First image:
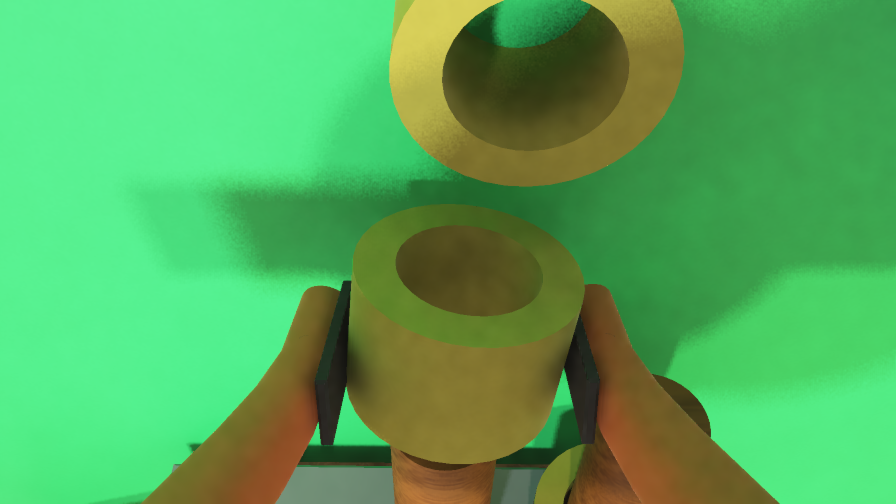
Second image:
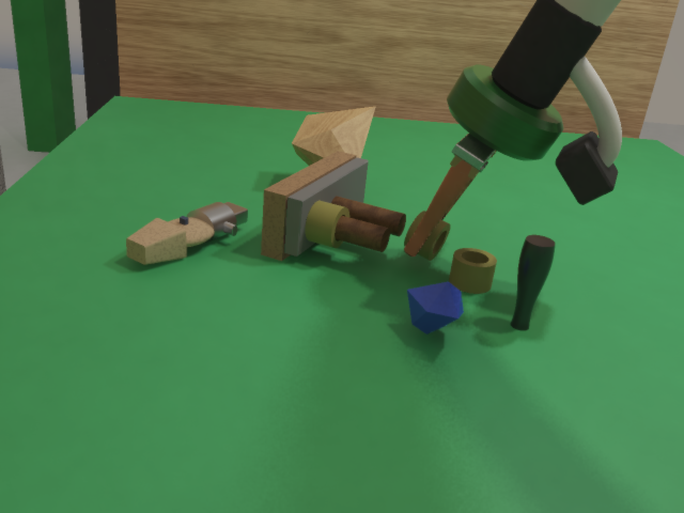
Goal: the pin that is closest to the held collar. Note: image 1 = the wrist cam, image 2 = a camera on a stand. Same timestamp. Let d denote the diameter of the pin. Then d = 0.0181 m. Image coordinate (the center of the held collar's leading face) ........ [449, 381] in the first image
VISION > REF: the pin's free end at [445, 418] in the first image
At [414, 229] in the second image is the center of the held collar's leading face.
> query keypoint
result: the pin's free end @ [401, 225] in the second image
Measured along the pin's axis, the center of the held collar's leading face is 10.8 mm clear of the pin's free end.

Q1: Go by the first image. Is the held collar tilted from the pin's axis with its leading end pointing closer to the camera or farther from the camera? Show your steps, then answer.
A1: Leading end at [449, 381]
20 mm back along its center line: [468, 276]
If it were straight, that would be at [453, 297]
The difference has a component of 23.6 px farther from the camera
At about 5.78 px/mm, that's 23.6 / 5.78 = 4.1 mm
Its back end leans asin(4.1 / 20) = 12° that way, so its leading end points closer to the camera
Answer: closer
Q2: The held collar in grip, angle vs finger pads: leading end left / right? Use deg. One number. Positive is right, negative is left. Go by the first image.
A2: -8
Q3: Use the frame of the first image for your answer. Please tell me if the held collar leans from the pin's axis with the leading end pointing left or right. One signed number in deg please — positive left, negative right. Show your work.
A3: Leading end at [449, 381]
20 mm back along its center line: [468, 276]
If it were straight, that would be at [453, 297]
The difference has a component of 14.3 px right
At about 7.52 px/mm, that's 14.3 / 7.52 = 1.9 mm
Its back end leans asin(1.9 / 20) = 5° that way, so its leading end points left
Answer: +5
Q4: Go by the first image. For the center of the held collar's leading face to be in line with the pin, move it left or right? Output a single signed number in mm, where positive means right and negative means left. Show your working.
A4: Leading end at [449, 381], pin at [445, 418]
Gap along the axis ≈ 10.8 mm
Pushed straight on, it lands at [448, 417]
Its miss has a component of 3.3 px right
Scale that way ≈ 6.22 px/mm
Offset = 3.3 / 6.22 = 0.5 mm
Answer: -0.5
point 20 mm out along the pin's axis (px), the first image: [447, 345]
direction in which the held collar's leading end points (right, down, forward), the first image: [-0.12, 0.80, 0.58]
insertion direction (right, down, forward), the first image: [-0.02, 0.67, 0.74]
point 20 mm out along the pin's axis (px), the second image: [426, 231]
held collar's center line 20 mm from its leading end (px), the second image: [437, 241]
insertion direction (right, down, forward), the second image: [-0.90, -0.26, 0.35]
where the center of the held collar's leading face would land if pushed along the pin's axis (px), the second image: [401, 225]
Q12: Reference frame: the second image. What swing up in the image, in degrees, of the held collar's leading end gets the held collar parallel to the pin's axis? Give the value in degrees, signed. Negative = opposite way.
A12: -13
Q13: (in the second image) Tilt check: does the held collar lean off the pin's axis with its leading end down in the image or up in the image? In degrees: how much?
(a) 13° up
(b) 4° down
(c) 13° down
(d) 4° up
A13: a
